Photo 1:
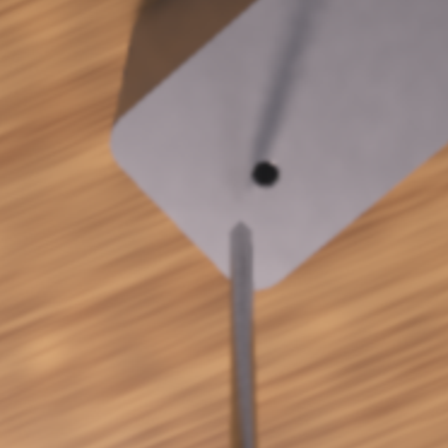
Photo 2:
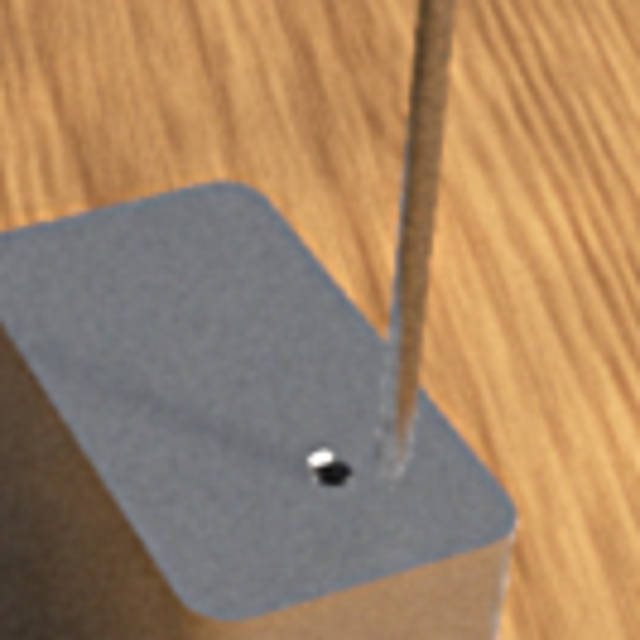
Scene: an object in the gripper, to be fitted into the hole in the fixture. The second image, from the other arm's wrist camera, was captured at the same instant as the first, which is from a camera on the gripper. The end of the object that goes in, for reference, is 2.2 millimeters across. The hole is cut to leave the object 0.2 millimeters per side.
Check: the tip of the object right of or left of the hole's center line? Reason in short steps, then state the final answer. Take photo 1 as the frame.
Tip at [240, 222], hole at [265, 174]
Gap along the axis ≈ 1.7 mm
Pushed straight in, it lands at [240, 215]
Its miss has a component of 27.0 px left
Scale that way ≈ 9.85 px/mm
Offset = 27.0 / 9.85 = 2.7 mm
=> Left
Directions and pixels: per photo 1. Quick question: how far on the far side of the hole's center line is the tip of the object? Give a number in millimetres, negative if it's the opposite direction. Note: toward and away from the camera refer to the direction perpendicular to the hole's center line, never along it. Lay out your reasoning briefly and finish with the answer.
Photo 1: tip at [240, 222], hole at [265, 174]
Photo 2: tip at [390, 490], hole at [330, 470]
Let g be the gap along the axis, d the offset away from photo 1's camera, and s the offset to the right in photo 1
s ≈ -2.7 mm
In photo 1 it looks 4.6 mm out along the axis: 0.35 g + 0.94 d + 0.02 s = 4.6
In photo 2 it looks -0.9 mm out along the axis: 0.75 g - 0.1 d + 0.65 s = -0.9
Solving: g = 1.7 mm, d = 4.3 mm
=> +4.3
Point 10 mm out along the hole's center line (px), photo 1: [268, 211]
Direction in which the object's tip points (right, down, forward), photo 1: [-0.01, -0.26, 0.96]
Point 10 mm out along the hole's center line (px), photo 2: [342, 351]
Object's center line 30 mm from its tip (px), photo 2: [428, 97]
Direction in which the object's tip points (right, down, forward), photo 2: [0.01, 0.78, 0.63]
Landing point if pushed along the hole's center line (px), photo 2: [387, 510]
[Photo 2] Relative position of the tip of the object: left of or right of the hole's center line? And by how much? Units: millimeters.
Right, 3.9 mm
